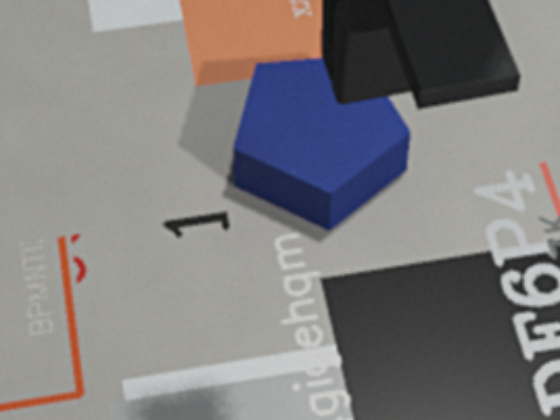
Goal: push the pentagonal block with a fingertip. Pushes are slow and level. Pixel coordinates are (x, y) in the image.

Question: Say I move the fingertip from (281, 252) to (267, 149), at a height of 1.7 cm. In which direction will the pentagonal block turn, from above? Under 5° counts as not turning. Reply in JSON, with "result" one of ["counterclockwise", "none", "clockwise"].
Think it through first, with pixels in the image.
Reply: In the image, it goes mostly up.
The center of mass is at (317, 136). Projected to the push's height, it's at (318, 127).
The push's line passes left of the center of mass.
Pushing up, left of the center of mass, turns it clockwise.
Answer: {"result": "clockwise"}
